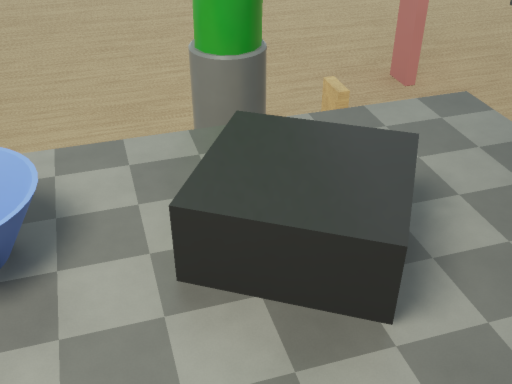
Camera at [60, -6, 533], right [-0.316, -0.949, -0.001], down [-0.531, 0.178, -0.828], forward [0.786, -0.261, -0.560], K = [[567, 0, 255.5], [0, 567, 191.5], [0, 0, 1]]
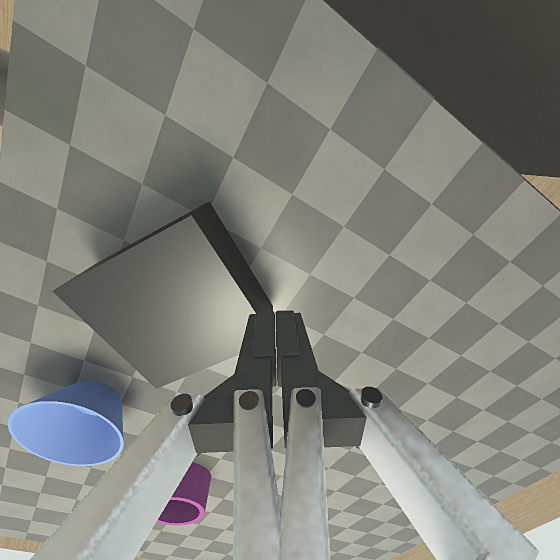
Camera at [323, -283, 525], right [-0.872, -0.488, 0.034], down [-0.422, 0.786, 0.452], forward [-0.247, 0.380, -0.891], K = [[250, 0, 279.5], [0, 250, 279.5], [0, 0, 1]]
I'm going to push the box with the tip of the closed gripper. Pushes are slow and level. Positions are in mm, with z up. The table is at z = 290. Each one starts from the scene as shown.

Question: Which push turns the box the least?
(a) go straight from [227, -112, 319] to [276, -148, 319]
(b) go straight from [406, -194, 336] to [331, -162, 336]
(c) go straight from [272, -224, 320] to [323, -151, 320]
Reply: (c)

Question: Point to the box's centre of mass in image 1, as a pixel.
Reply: [304, 203]

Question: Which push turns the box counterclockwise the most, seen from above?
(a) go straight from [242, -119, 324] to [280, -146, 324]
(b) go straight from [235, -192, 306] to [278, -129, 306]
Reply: (a)
